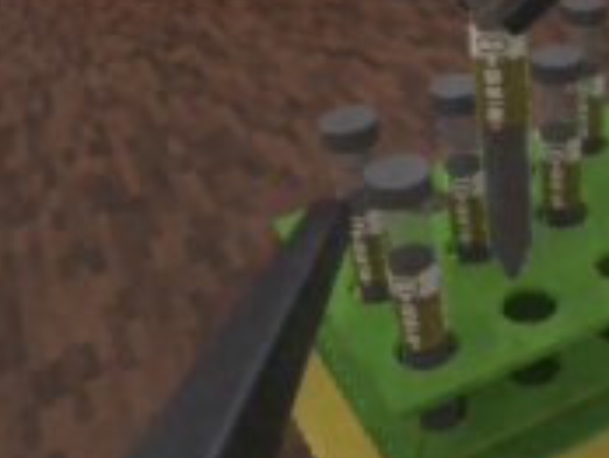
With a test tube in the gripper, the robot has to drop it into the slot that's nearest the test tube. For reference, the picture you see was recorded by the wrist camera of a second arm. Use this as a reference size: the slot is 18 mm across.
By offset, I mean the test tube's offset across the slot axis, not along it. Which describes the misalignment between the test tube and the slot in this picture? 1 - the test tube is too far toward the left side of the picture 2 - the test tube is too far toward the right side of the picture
1
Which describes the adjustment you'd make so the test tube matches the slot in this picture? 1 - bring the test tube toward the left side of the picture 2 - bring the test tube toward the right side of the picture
2
